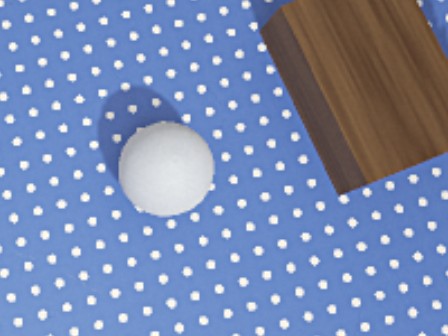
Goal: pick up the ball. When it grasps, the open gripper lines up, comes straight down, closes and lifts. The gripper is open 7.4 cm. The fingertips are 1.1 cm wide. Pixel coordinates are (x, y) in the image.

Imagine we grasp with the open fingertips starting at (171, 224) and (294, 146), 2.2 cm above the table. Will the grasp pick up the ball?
No.
